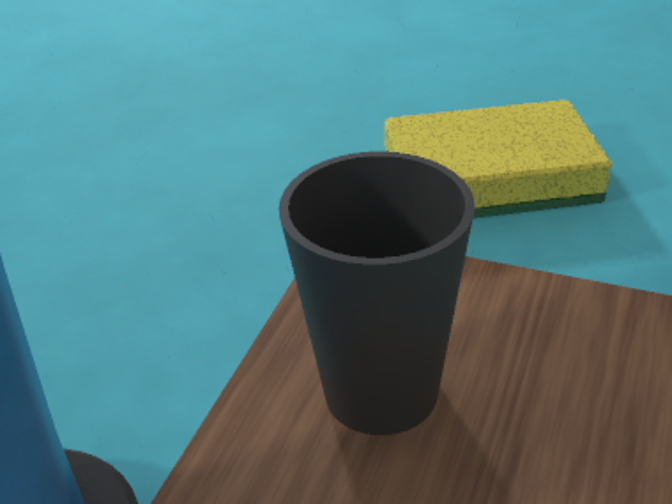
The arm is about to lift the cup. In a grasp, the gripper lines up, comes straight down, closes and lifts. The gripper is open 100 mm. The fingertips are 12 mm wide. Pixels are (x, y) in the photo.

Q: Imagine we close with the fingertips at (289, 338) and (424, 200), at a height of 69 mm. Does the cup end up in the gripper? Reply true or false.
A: true
